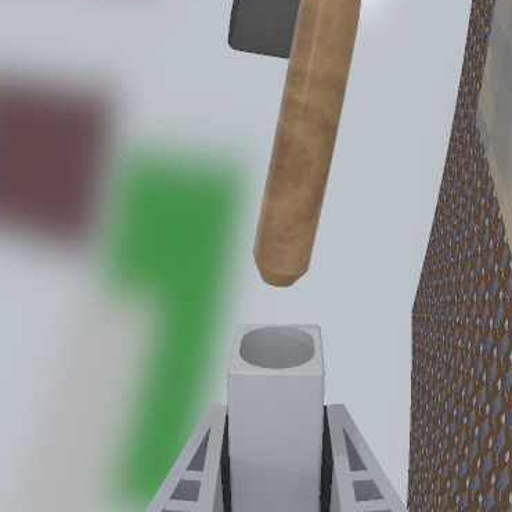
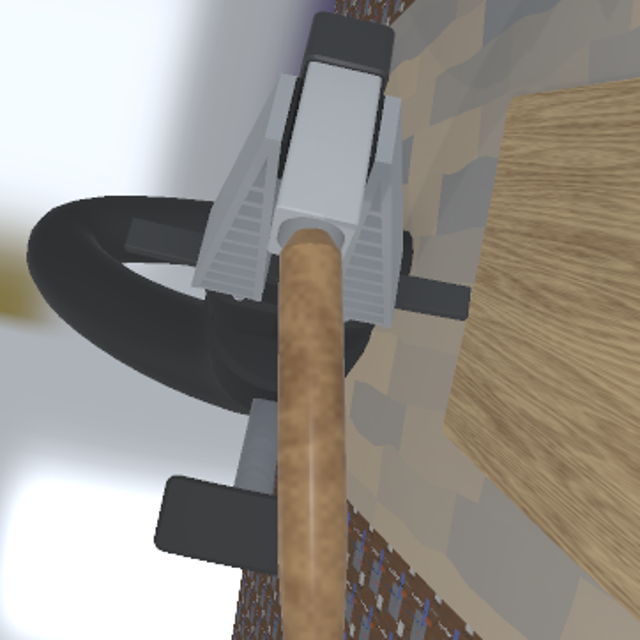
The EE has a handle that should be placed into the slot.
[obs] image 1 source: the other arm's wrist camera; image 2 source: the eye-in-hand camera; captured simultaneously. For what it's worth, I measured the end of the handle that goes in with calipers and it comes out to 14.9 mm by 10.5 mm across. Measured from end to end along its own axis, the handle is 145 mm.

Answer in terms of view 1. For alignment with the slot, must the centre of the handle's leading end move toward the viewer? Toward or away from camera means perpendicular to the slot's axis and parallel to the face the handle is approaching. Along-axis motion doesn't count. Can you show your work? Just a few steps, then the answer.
View 1: leading end at [276, 277], slot at [277, 346]
View 2: leading end at [311, 238], slot at [310, 239]
Let g be the gap along the axis, d the offset away from view 1's camera, and s the offset to the right in view 1
s ≈ -0.2 mm
In view 1 it looks 14.0 mm out along the axis: 0.89 g + 0.45 d = 14.0
In view 2 it looks -0.2 mm out along the axis: 0.89 g - 0.46 d + 0.01 s = -0.2
Solving: g = 7.8 mm, d = 15.6 mm
Answer: yes
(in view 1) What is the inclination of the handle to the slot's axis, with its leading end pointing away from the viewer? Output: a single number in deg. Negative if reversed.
5
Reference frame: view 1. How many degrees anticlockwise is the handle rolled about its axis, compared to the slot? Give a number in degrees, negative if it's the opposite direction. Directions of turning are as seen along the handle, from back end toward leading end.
10
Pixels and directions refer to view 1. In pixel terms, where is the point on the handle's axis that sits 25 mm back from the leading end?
[300, 158]
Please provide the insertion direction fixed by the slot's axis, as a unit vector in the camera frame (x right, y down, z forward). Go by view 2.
[0.16, -0.81, 0.57]
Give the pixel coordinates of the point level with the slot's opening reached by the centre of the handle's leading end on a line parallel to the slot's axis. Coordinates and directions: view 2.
[318, 199]
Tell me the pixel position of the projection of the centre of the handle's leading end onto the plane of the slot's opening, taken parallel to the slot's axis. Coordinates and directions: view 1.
[276, 312]
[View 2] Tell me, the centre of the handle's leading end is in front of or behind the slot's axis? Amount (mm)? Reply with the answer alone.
in front, 15.5 mm
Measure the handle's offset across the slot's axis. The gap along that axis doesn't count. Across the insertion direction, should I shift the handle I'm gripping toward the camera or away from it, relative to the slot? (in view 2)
I should shift it away from the camera.
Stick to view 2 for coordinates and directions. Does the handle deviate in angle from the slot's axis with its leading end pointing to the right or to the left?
left
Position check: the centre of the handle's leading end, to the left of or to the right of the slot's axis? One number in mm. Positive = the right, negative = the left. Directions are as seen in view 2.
0.1
